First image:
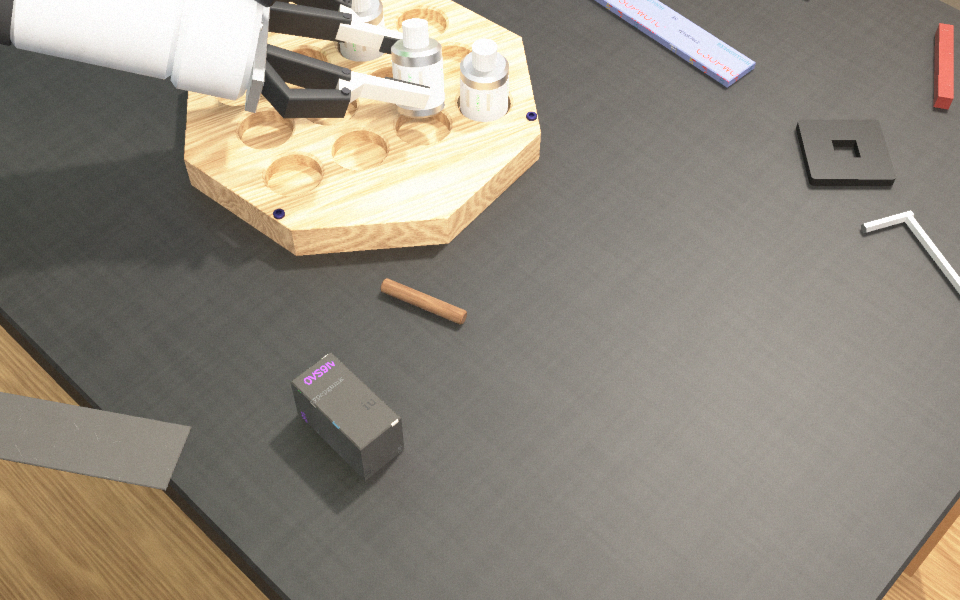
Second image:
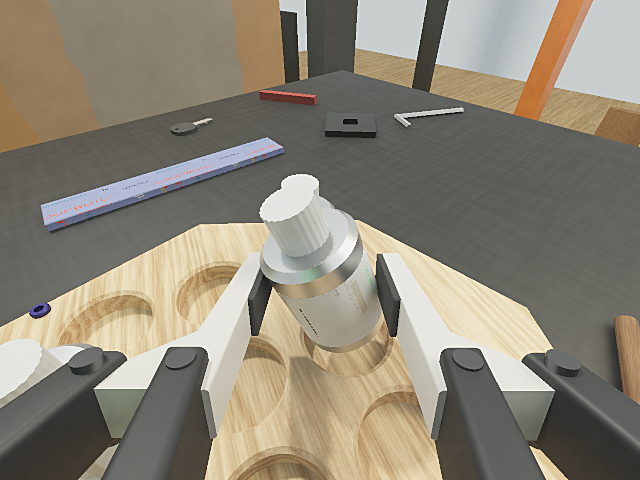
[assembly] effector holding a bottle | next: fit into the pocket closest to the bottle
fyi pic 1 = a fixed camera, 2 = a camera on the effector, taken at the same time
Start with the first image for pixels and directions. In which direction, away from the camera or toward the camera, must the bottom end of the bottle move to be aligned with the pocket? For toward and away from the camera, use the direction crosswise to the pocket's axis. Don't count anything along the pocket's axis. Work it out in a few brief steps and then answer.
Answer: The first image: bottom at (420, 109), pocket at (422, 124)
The second image: bottom at (345, 316), pocket at (346, 331)
Let g be the gap along the axis, d the offset away from the first image's camera, and s the offset to the right in the first image
s ≈ -1.0 mm
In the first image it looks 8.4 mm out along the axis: 0.72 g + 0.7 d = 8.4
In the second image it looks -0.8 mm across the axis (right is positive): -0.99 d - 0.13 s = -0.8
Solving: g = 10.8 mm, d = 0.9 mm
Answer: Toward
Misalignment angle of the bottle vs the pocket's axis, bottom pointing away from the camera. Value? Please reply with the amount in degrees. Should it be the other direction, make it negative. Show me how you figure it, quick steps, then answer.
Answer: If it were straight, the bottle would be seen about 47° from end-on
It's seen about 66° from end-on
Its upper end leans 66 - 47 = 19° away from the camera, so its bottom points toward the camera
Answer: -19
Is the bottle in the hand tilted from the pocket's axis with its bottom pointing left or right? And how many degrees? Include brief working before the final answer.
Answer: Bottom at (420, 109)
50 mm back along its center line: (414, 24)
If it were straight, that would be at (417, 40)
The difference has a component of 1.5 px left
At about 1.86 px/mm, that's 1.5 / 1.86 = 0.8 mm
Its upper end leans asin(0.8 / 50) = 1° that way, so its bottom points right
Answer: Right, 1°
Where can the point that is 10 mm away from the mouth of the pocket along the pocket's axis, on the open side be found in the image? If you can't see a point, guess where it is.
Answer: (422, 111)
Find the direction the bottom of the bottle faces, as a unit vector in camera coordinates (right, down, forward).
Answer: [0.03, 0.83, 0.56]
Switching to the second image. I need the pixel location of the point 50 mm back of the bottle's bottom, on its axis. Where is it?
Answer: (287, 204)
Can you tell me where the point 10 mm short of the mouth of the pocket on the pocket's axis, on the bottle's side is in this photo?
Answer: (347, 315)
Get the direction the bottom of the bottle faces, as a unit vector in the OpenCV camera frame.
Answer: [0.32, 0.70, 0.64]
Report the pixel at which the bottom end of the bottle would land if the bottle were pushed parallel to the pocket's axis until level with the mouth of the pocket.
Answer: (343, 333)
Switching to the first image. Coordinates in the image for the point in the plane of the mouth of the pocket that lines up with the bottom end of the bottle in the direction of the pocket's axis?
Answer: (421, 123)
